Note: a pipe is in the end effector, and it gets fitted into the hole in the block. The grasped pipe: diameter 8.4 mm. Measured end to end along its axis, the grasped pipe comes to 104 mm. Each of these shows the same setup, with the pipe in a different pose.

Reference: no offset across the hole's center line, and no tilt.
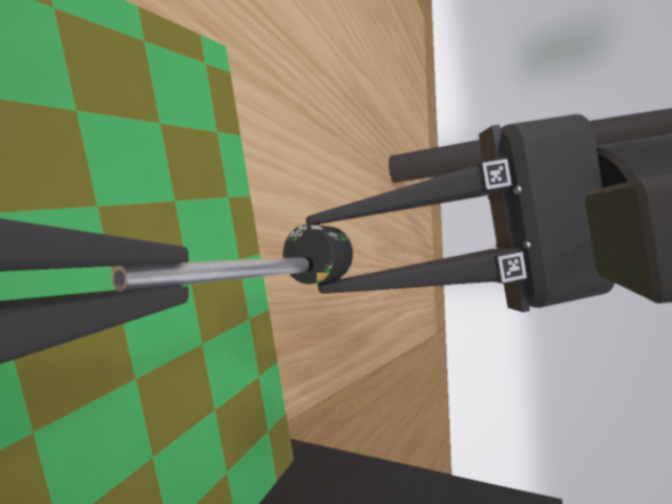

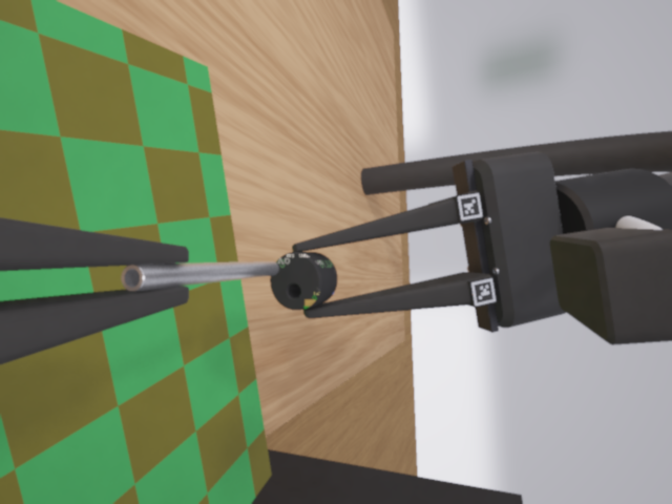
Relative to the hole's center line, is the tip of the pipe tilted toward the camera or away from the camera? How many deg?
Away, 9 deg
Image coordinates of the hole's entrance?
(293, 291)
